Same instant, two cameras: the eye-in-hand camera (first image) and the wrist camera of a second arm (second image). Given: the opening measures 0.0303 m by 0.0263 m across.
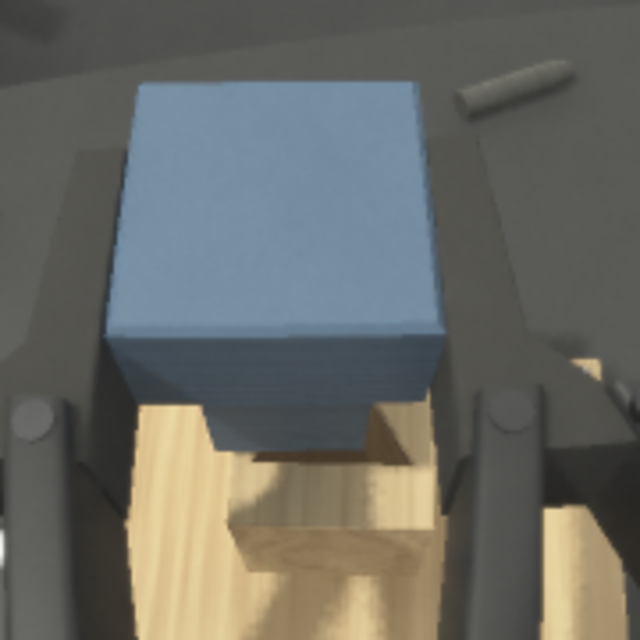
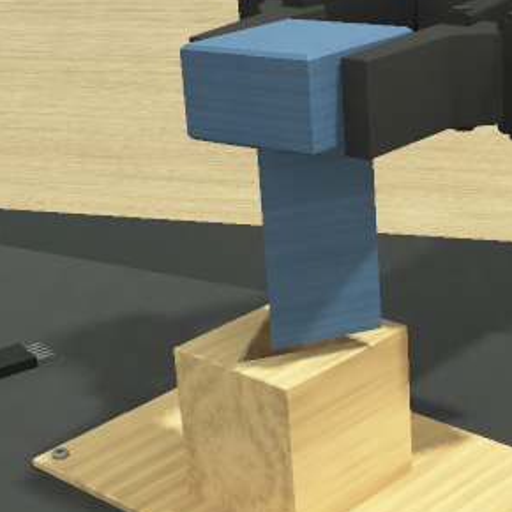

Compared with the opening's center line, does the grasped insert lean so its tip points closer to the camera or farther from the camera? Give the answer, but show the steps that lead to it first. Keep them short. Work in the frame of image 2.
If it were straight, the grasped insert would be seen about 66° from end-on
It's seen about 69° from end-on
Its tail end leans 69 - 66 = 3° farther from the camera, so its tip points closer to the camera
Answer: closer
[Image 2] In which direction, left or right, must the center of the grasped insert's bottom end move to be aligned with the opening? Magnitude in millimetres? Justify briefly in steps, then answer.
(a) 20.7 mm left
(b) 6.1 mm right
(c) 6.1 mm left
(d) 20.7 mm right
Tip at (315, 328), opening at (291, 336)
Gap along the axis ≈ 4.3 mm
Pushed straight in, it lands at (316, 344)
Its miss has a component of 25.1 px right
Scale that way ≈ 4.11 px/mm
Offset = 25.1 / 4.11 = 6.1 mm
Answer: c
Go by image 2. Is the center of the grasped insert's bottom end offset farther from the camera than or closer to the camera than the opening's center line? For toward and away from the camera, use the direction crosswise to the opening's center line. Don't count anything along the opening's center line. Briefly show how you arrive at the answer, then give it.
Image 2: tip at (315, 328), opening at (291, 336)
Image 1: tip at (288, 411), opening at (333, 420)
Let g be the gap along the axis, d the offset away from image 2's camera, and s the offset to the right in image 2
s ≈ 6.1 mm
In image 2 it looks 1.5 mm out along the axis: 0.91 g + 0.41 d = 1.5
In image 1 it looks 1.9 mm out along the axis: 0.38 g - 0.69 d - 0.62 s = 1.9
Solving: g = 4.3 mm, d = -5.9 mm
Answer: closer
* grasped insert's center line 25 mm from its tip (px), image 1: (285, 355)
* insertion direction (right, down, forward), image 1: [0.02, 0.60, 0.80]
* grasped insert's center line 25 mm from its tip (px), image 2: (309, 228)
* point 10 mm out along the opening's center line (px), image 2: (288, 298)
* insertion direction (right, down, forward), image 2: [0.06, 0.92, 0.38]
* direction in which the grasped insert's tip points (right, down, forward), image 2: [0.06, 0.94, 0.33]
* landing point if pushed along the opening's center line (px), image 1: (289, 419)
